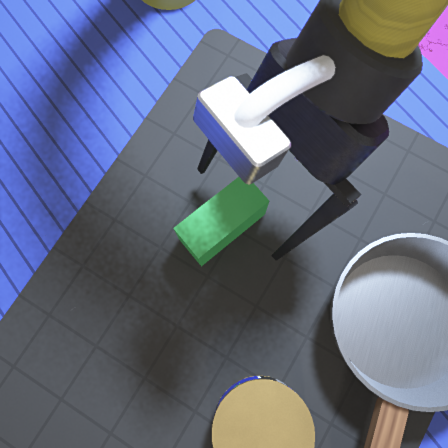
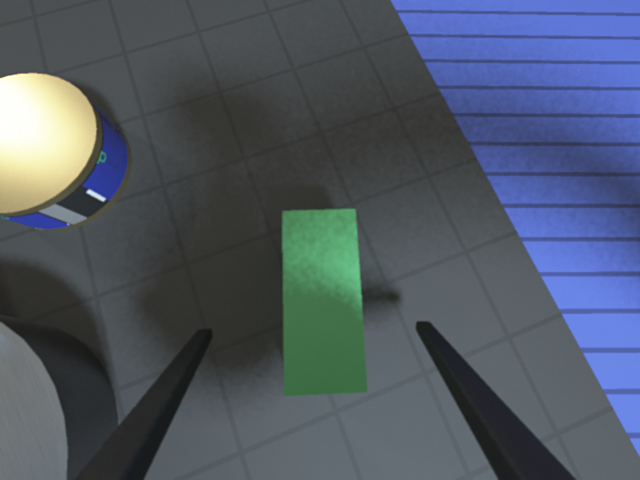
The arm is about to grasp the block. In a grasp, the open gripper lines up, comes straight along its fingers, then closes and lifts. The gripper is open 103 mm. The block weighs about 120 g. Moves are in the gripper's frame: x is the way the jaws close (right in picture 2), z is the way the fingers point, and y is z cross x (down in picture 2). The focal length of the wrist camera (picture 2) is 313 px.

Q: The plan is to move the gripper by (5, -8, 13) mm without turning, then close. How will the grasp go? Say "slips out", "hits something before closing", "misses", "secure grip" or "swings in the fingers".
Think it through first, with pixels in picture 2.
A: Open fingertips: (227, 306) and (417, 299)
Their height above the table: 19 mm
Way in: clear.
The fingers overlap it by 34 mm from their tips.
Width at the pads: 35 mm
Once gripped, the pads press on it head-on.
Weight: about 120 g
Center of mass: (321, 298)
The pads can hold that.
Answer: secure grip
